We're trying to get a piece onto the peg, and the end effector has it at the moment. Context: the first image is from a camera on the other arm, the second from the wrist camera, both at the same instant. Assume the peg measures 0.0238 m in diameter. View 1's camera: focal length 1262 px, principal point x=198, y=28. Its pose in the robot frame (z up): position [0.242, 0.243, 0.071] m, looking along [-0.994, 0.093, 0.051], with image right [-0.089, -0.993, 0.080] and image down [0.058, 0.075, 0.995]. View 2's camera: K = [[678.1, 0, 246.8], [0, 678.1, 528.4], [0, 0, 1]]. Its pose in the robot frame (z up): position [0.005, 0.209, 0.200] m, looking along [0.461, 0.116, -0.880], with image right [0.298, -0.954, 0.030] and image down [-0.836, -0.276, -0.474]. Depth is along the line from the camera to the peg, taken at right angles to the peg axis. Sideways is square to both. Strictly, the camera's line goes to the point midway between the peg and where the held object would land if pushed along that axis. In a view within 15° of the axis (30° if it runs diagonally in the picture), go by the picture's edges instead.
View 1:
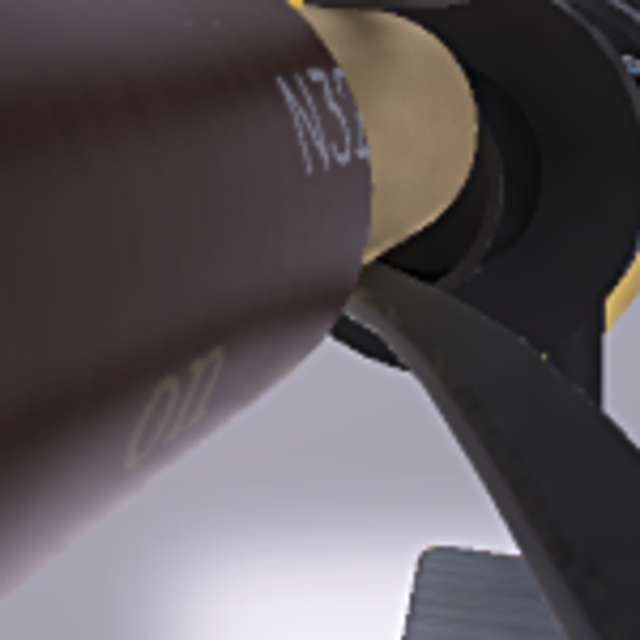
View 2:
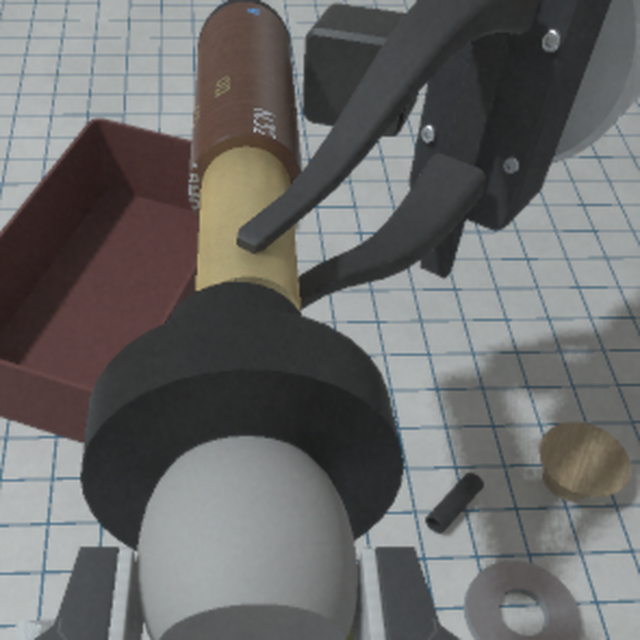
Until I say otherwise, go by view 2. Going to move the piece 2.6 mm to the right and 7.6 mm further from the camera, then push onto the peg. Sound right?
Yes. It's already straight, so go ahead.
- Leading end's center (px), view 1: x=375, y=183
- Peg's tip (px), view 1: x=359, y=125
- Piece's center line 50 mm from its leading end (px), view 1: x=473, y=157
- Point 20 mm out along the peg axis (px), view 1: x=406, y=113
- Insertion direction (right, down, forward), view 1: [-0.39, 0.00, -0.92]
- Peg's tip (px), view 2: x=248, y=322
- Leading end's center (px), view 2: x=235, y=342
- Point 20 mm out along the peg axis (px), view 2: x=248, y=387
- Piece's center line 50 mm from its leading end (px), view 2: x=246, y=550
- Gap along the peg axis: 15.1 mm
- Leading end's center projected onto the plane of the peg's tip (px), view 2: x=236, y=293
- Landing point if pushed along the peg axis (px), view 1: x=337, y=199
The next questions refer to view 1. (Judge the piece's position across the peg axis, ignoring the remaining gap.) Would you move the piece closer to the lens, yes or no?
Yes
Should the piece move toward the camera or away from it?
toward
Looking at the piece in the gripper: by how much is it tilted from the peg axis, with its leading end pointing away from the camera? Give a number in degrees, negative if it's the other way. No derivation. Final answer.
1
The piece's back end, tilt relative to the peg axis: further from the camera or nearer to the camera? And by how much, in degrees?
Nearer, 1°
